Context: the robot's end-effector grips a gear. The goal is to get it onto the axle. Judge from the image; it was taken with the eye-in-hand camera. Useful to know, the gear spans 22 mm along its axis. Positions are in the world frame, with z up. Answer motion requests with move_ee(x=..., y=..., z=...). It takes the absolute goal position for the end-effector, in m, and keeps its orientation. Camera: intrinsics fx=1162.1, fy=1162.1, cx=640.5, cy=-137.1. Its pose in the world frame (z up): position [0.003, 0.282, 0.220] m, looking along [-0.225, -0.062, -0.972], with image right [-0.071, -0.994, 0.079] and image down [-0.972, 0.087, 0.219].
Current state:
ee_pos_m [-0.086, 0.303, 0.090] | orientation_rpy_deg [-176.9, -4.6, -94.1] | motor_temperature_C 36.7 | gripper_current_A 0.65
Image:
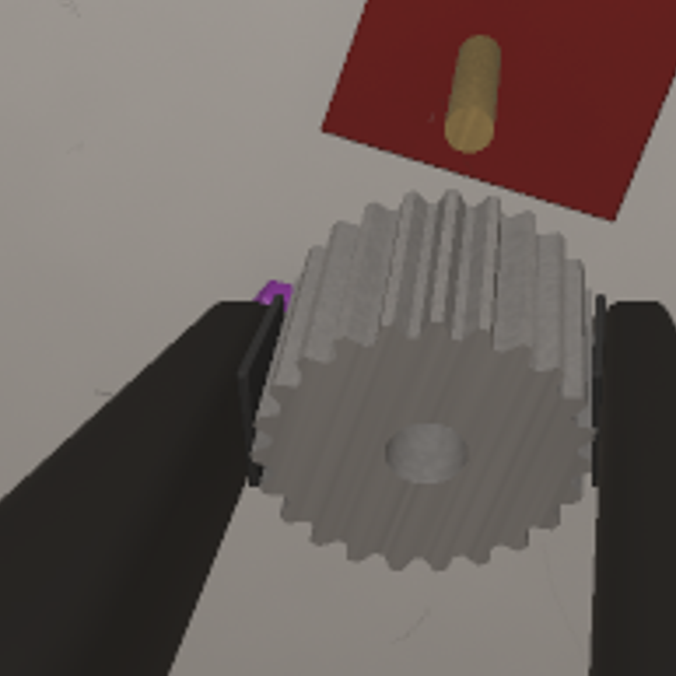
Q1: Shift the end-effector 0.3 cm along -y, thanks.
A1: move_ee(x=-0.086, y=0.300, z=0.090)

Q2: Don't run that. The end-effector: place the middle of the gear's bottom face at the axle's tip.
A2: move_ee(x=-0.084, y=0.303, z=0.043)
